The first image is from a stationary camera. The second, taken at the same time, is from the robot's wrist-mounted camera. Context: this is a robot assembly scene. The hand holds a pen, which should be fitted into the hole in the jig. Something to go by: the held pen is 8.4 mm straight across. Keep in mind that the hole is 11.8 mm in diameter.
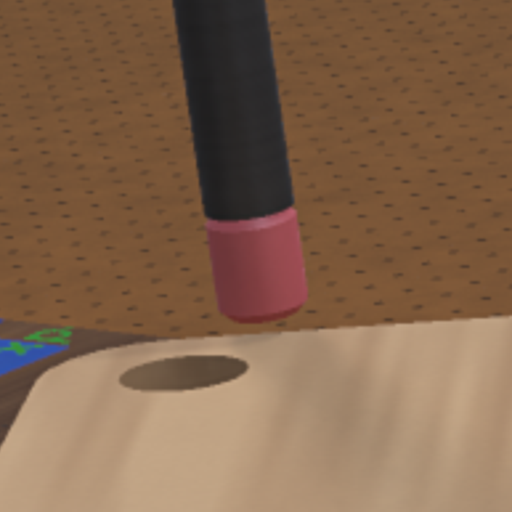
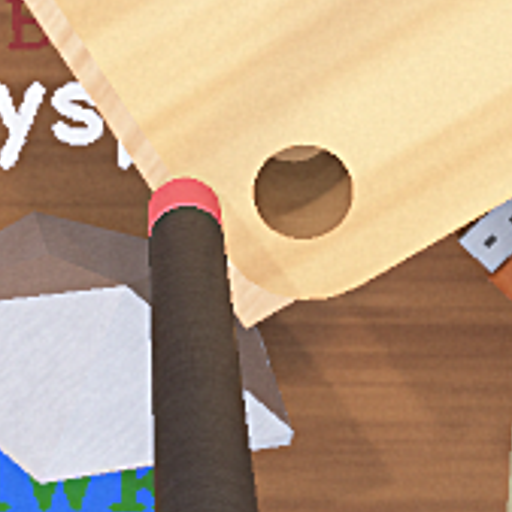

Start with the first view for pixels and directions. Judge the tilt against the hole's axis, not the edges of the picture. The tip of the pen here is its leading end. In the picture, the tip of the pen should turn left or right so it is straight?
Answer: left
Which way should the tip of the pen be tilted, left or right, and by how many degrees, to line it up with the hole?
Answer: Left, 2 degrees
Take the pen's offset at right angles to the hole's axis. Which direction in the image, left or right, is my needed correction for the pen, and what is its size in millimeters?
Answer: Left, 8 mm
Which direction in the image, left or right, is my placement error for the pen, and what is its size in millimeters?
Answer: Right, 8 mm
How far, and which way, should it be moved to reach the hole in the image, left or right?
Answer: 8 mm left
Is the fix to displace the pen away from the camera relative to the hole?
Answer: No
